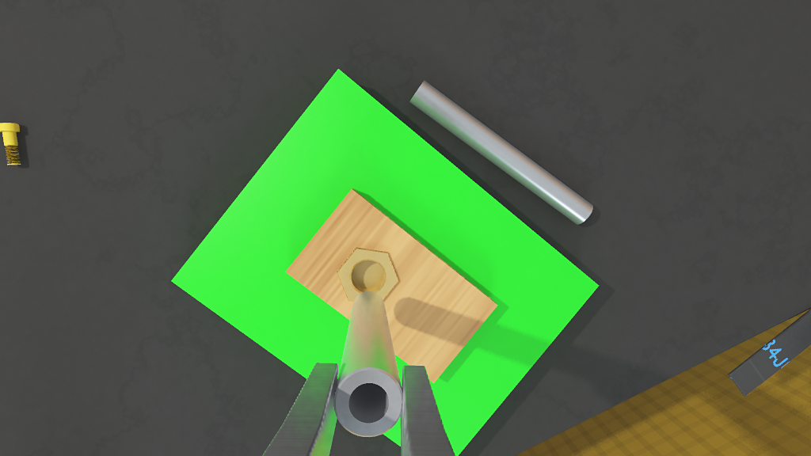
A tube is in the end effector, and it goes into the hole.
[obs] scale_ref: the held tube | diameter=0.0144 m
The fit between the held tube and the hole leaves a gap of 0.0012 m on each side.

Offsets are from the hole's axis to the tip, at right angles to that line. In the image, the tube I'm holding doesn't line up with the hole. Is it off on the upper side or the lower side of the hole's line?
lower
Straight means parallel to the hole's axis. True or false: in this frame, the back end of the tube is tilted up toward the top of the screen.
True
